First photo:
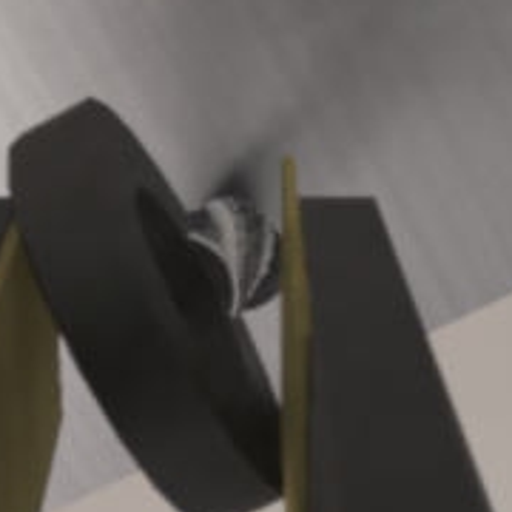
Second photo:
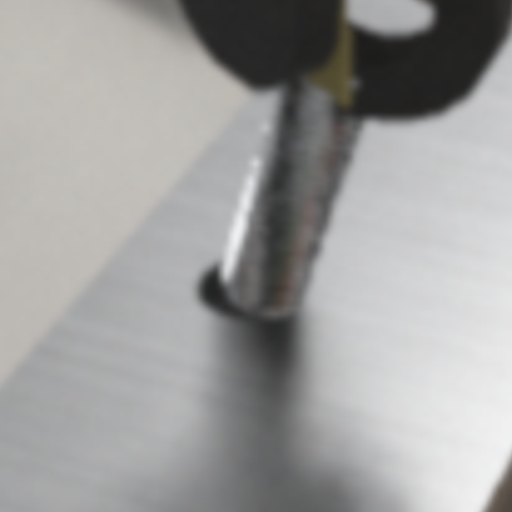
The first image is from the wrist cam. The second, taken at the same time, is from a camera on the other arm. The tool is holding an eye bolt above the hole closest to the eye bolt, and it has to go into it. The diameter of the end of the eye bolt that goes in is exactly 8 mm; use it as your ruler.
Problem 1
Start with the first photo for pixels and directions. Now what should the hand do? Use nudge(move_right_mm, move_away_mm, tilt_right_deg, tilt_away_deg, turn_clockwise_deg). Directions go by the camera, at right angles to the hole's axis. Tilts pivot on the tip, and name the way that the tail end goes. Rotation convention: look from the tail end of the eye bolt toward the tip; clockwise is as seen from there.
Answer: nudge(0.8, 2.3, 6, 17, 0)
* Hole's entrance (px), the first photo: (236, 263)
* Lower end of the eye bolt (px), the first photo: (227, 244)
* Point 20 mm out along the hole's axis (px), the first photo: (235, 372)
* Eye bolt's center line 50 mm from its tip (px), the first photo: (125, 343)
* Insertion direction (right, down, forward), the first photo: [0.00, -0.39, 0.92]
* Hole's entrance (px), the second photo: (245, 286)
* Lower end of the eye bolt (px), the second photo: (265, 285)
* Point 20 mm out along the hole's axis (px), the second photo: (232, 112)
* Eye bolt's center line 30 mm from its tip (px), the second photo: (336, 58)
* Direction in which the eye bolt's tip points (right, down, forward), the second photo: [-0.32, 0.66, 0.68]
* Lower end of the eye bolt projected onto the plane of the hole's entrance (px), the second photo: (265, 295)
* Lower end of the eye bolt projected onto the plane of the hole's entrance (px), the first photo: (227, 238)

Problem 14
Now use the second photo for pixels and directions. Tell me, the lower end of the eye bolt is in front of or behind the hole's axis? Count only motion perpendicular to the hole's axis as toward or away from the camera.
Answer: In front

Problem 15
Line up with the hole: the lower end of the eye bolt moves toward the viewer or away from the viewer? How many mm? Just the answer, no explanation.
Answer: Away, 2 mm

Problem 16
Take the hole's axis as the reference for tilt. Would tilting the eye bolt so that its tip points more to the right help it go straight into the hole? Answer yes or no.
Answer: yes

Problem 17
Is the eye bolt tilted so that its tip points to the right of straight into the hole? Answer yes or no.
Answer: no
